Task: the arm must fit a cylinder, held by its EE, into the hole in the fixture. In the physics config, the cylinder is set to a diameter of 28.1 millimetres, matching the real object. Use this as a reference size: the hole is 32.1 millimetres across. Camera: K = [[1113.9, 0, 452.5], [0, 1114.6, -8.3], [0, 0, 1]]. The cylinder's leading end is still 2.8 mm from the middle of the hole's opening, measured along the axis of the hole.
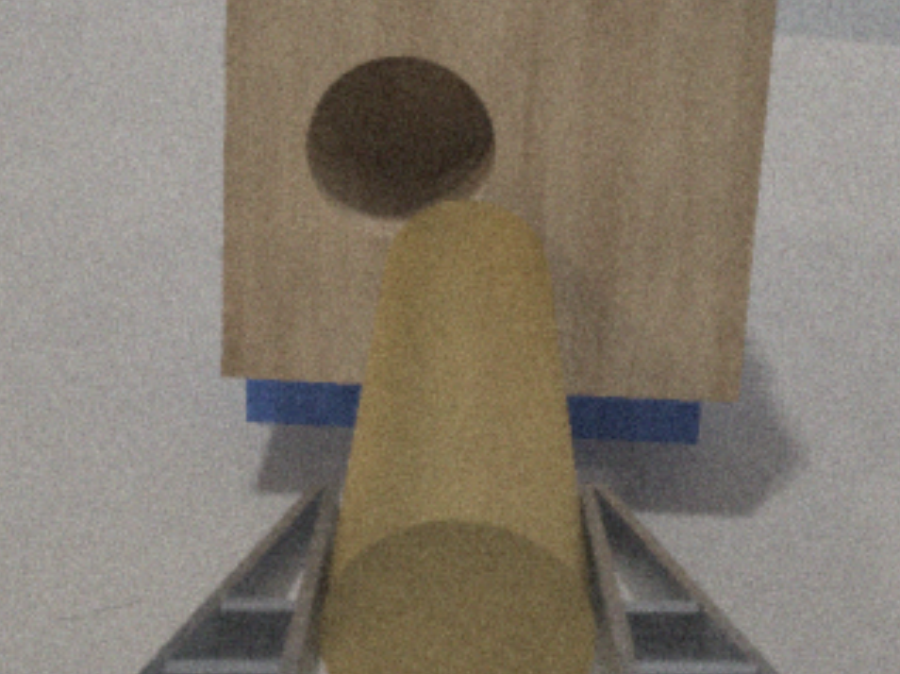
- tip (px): [466, 277]
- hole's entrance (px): [401, 148]
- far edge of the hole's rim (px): [394, 238]
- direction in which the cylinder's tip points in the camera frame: [0.03, -0.23, 0.97]
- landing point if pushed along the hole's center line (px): [466, 270]
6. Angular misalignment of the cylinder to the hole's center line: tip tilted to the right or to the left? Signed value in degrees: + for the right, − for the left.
0
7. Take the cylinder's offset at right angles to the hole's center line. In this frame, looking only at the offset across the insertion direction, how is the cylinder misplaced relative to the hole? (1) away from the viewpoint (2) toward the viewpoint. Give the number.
1
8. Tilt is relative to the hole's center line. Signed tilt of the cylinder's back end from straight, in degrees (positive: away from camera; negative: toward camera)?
+4°
